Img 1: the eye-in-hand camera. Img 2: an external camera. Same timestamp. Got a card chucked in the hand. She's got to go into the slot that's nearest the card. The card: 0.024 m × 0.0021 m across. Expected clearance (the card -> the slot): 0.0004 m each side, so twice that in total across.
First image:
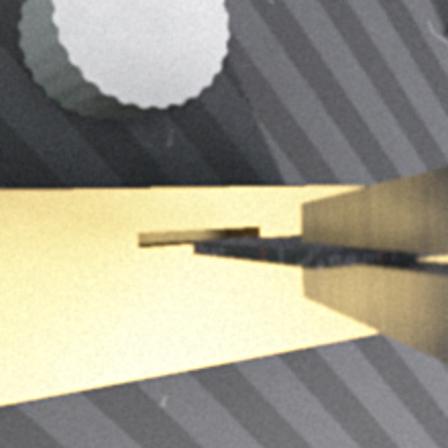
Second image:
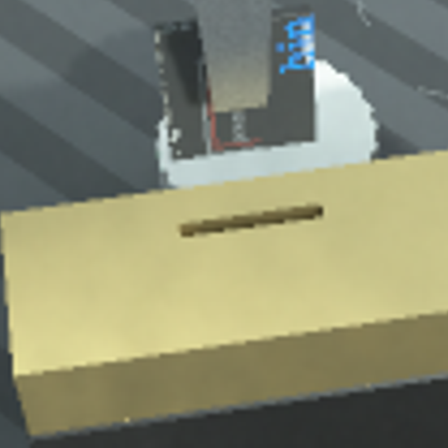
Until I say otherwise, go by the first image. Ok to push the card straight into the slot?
Yes. It's lined up and straight, so push it straight in.
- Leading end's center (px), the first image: [261, 243]
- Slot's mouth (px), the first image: [202, 236]
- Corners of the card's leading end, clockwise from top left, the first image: [191, 241], [321, 232], [322, 244], [192, 255]
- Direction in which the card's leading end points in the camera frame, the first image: [-0.62, 0.03, 0.79]
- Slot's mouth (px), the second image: [251, 220]
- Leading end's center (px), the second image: [243, 146]
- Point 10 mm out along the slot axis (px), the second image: [248, 186]
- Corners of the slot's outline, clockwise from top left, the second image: [178, 224], [321, 203], [323, 217], [180, 237]
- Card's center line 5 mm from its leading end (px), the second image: [242, 128]
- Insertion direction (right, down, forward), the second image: [0.02, 0.60, 0.80]
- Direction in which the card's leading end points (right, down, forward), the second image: [0.02, 0.60, 0.80]
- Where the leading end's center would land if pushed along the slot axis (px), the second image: [250, 222]
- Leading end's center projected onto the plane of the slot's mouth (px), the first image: [201, 238]
